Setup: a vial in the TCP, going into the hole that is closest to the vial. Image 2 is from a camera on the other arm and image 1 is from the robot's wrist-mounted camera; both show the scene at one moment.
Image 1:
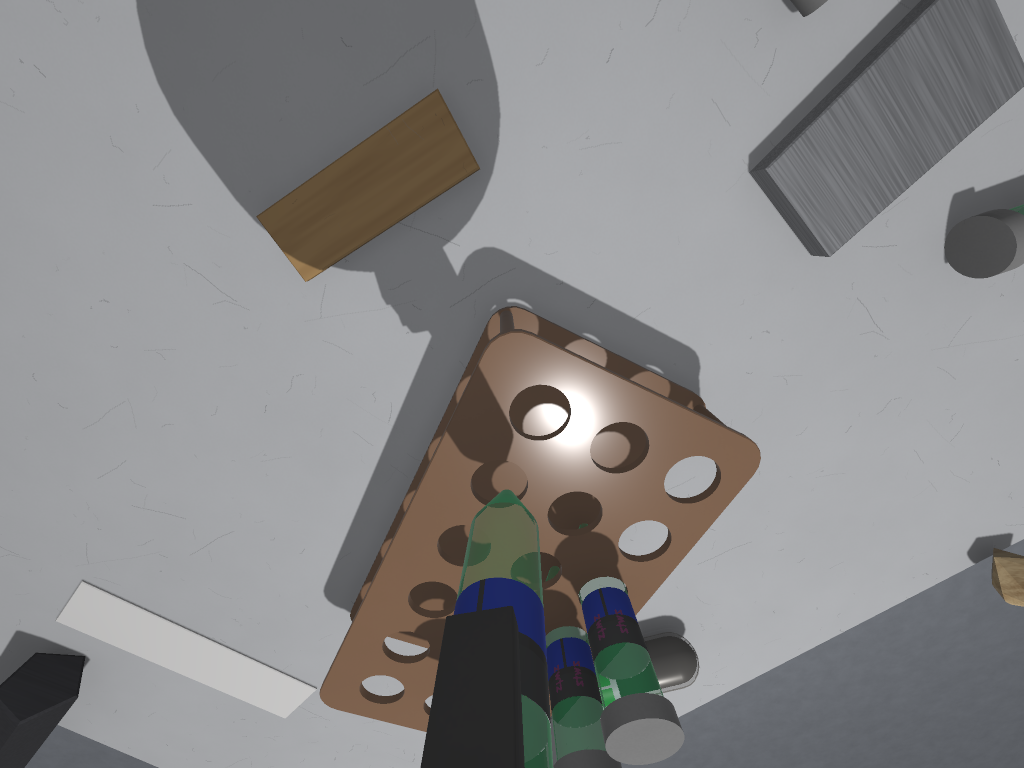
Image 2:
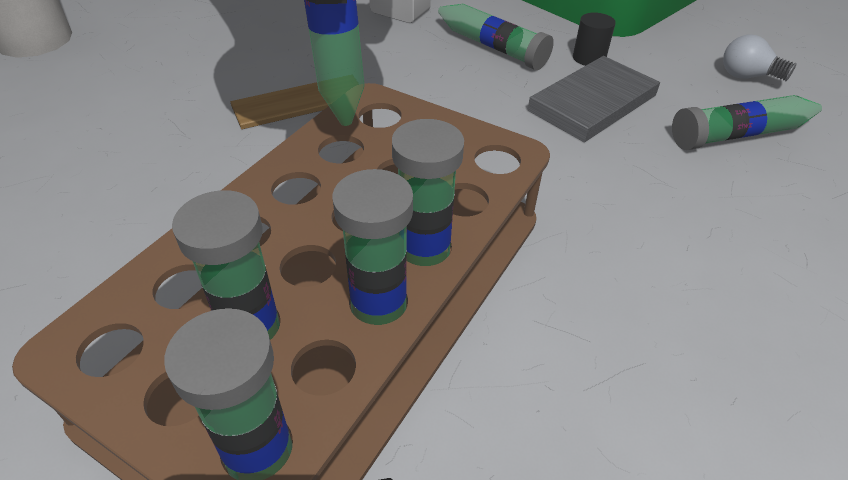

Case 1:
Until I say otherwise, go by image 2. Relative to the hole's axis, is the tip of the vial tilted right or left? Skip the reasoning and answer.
right
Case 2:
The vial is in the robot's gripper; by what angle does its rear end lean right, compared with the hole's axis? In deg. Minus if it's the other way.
-2
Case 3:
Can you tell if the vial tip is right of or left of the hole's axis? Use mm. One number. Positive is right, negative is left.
3.2
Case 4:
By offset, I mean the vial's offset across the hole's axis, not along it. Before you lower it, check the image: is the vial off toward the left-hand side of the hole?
No
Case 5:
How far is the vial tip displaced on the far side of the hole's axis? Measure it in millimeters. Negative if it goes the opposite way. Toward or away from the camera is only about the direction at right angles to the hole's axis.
3.1
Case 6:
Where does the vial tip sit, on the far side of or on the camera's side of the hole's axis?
far side
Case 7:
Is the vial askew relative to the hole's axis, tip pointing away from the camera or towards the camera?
towards
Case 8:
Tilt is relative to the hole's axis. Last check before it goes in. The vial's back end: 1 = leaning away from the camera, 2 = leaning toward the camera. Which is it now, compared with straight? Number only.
1
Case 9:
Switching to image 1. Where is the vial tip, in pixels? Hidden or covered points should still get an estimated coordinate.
(506, 495)
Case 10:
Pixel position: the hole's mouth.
(499, 484)
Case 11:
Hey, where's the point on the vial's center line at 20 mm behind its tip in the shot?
(504, 539)
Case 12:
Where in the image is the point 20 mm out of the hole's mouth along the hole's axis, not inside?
(499, 525)
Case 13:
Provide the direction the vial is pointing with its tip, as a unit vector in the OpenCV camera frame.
[0.02, -0.31, 0.95]
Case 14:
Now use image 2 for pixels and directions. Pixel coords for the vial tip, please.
(346, 122)
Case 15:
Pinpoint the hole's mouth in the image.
(341, 148)
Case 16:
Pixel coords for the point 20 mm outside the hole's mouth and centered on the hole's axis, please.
(337, 109)
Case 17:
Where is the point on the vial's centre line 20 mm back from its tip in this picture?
(340, 79)
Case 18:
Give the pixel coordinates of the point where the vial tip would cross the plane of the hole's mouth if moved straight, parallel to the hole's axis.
(348, 143)
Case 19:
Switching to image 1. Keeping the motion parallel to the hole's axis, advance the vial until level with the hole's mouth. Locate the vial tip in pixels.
(506, 475)
